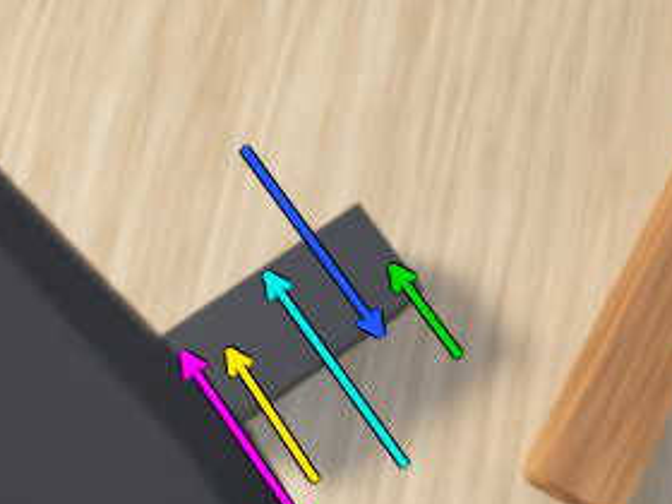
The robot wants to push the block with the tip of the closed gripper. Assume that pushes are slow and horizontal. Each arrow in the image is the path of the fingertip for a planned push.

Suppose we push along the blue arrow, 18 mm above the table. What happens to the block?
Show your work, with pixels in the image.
The push goes from (245, 150) to (379, 333).
In the image, it goes mostly down.
The center of mass is at (286, 326). Projected to the push's height, it's at (287, 321).
The push's line passes right of the center of mass.
Pushing down, right of the center of mass, turns it clockwise.
Answer: It slides, and turns clockwise by about 55° (seen from above).
